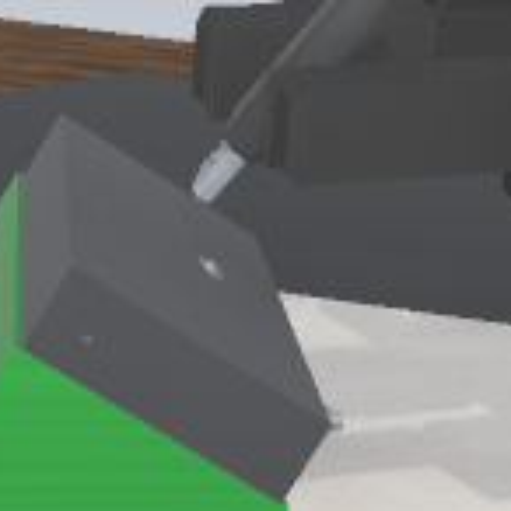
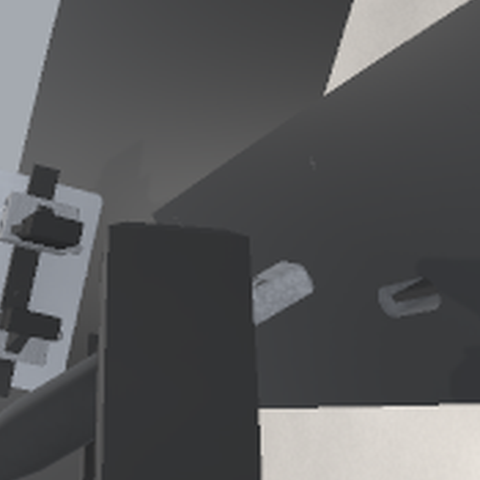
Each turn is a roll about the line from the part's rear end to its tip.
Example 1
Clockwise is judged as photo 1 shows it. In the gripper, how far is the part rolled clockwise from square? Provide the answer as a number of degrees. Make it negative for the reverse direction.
+27

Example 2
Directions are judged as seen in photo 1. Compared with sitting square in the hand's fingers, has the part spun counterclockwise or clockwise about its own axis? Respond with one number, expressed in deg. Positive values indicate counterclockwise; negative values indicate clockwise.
-27

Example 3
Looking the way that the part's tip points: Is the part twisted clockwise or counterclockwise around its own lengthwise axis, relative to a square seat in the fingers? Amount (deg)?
Clockwise, 27 degrees

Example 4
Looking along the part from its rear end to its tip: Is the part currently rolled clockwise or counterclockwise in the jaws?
Clockwise
